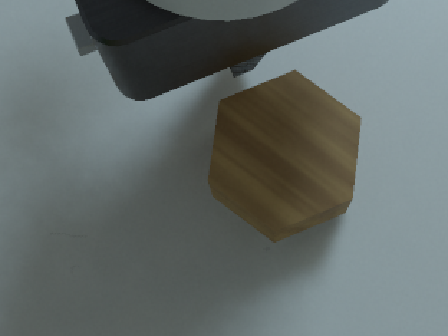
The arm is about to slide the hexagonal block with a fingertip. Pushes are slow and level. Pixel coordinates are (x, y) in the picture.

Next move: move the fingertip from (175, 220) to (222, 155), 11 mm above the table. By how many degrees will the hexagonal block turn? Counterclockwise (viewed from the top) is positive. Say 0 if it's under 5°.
-18
